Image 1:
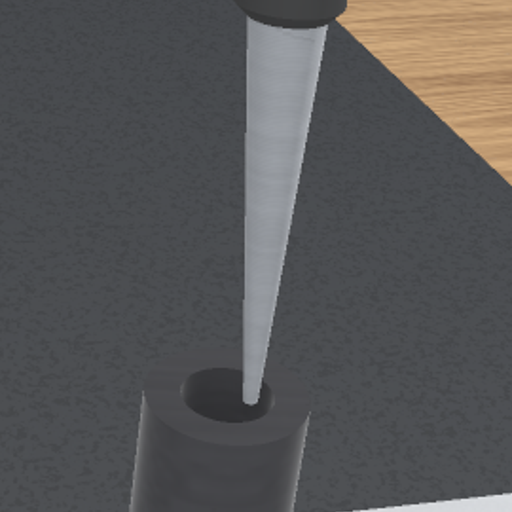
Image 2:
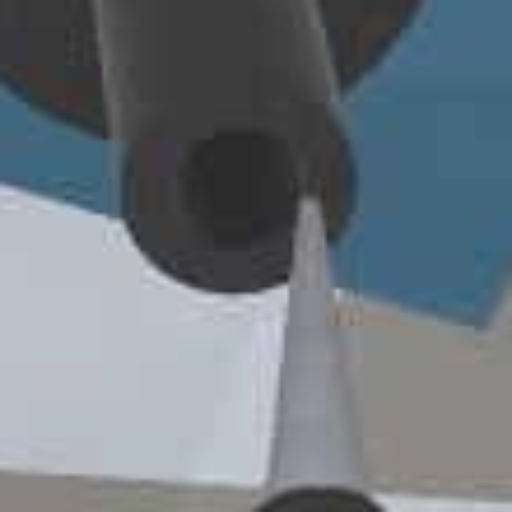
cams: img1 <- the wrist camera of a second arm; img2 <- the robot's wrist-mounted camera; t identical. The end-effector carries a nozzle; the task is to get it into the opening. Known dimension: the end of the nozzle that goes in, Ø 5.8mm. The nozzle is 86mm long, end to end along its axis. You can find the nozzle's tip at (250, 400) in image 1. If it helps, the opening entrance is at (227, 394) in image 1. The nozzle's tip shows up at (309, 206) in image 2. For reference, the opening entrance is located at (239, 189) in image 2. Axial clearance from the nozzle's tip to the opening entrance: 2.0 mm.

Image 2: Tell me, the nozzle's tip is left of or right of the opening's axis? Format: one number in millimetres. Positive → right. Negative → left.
3.7
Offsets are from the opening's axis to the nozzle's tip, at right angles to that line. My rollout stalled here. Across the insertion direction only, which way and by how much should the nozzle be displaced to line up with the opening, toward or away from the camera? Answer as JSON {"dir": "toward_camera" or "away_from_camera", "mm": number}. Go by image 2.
{"dir": "toward_camera", "mm": 0.8}
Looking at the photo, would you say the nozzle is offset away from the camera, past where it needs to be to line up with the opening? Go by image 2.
Yes
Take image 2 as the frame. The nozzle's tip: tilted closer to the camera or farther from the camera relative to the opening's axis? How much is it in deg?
farther, 1 deg
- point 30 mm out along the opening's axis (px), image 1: (276, 54)
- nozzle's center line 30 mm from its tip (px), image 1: (286, 35)
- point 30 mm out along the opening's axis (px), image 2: (298, 504)
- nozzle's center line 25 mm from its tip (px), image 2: (316, 465)
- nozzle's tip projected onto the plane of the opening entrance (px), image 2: (305, 187)
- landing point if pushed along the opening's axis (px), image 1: (247, 421)
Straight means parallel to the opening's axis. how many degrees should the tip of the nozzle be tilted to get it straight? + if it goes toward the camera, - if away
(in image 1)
-5°
